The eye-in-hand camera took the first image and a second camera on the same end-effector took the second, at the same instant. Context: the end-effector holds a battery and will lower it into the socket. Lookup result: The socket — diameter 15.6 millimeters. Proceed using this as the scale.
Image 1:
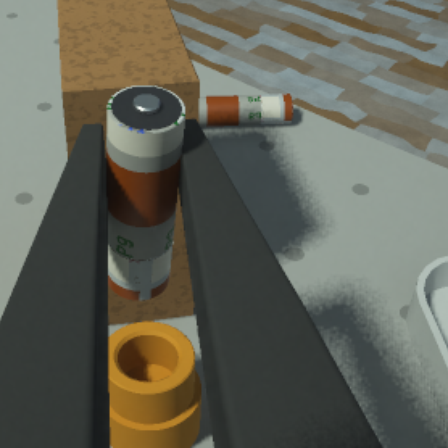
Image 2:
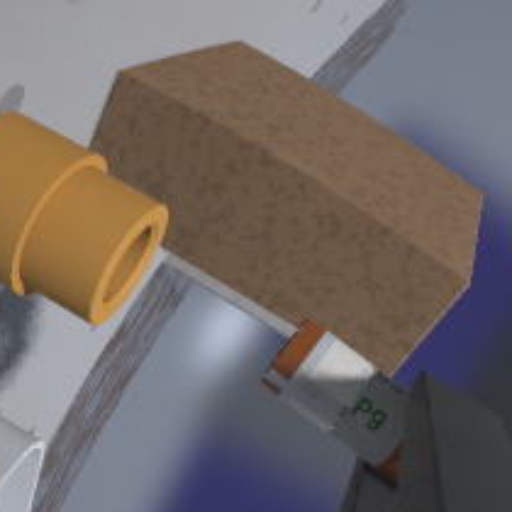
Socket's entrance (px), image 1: (147, 355)
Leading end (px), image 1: (137, 277)
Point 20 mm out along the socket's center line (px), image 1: (145, 307)
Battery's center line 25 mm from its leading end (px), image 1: (141, 202)
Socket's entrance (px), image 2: (130, 266)
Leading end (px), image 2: (283, 348)
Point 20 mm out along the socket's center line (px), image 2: (225, 322)
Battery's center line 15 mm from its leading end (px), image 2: (351, 399)
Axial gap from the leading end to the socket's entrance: 31.2 mm
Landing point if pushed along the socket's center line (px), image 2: (133, 259)
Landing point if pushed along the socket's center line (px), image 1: (141, 355)
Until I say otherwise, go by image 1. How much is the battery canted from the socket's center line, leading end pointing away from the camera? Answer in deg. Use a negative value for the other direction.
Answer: 5
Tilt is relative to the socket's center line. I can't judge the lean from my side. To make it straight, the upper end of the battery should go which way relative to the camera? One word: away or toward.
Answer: away
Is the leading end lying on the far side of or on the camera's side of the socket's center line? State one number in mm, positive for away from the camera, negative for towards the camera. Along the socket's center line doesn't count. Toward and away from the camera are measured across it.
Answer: 0.0
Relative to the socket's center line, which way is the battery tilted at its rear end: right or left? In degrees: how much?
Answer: 3° right
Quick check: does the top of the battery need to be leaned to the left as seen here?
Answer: Yes.
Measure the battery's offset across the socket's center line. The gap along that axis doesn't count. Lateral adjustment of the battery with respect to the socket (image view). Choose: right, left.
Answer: Right
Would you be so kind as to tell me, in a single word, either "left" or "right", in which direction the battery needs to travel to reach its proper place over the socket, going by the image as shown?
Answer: right
